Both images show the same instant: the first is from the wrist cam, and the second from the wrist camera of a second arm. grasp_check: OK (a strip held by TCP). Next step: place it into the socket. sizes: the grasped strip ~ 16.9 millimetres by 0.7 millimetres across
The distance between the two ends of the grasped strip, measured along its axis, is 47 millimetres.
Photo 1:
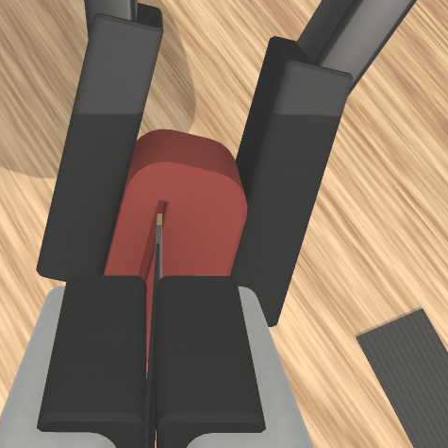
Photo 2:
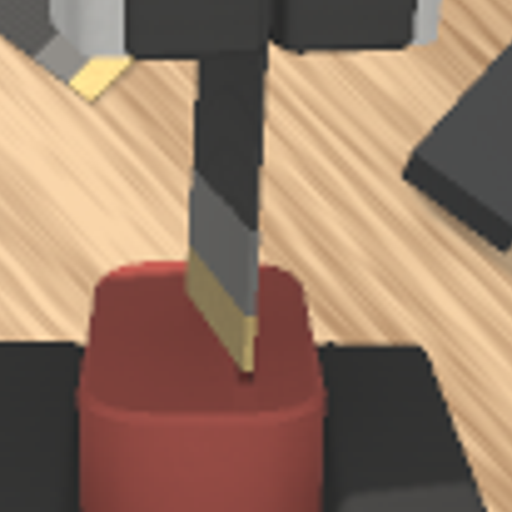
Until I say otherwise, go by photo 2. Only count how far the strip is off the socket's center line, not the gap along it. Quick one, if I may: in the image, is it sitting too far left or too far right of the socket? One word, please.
left

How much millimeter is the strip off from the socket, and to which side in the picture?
1.9 mm to the left

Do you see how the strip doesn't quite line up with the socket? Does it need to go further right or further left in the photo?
It needs to go further right.

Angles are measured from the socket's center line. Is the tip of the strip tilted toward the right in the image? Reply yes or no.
no

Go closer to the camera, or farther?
Closer.

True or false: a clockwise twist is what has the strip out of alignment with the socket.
False

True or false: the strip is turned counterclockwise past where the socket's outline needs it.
True

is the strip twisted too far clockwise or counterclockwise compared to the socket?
counterclockwise
